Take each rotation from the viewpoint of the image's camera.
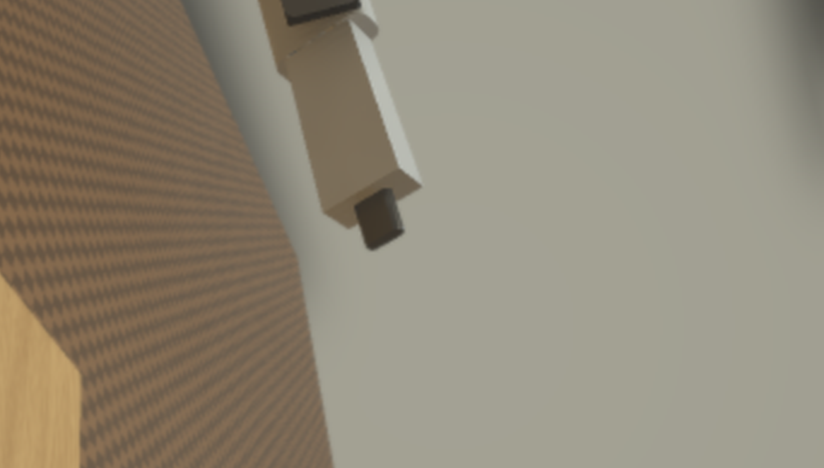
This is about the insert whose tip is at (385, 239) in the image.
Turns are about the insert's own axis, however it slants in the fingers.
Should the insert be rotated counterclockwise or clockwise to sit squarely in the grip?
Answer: Clockwise

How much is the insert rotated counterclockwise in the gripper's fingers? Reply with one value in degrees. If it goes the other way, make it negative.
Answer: 26
